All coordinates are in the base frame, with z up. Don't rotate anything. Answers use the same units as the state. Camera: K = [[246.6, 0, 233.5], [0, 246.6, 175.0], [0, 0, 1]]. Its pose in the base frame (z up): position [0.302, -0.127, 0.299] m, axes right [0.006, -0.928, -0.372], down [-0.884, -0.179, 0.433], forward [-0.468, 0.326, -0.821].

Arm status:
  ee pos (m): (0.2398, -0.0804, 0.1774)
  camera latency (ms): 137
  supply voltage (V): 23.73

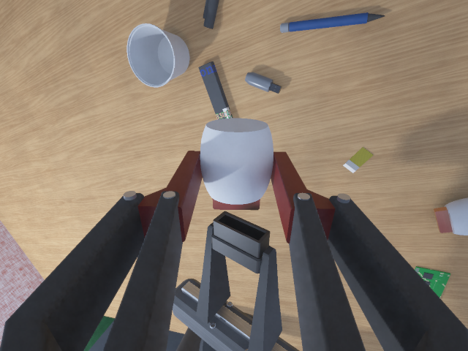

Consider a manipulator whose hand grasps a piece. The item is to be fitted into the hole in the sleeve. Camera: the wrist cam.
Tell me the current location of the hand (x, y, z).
(0.2398, -0.0804, 0.1774)
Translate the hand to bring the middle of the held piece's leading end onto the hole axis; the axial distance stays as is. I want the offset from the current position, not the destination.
(0.0000, -0.0054, 0.0059)
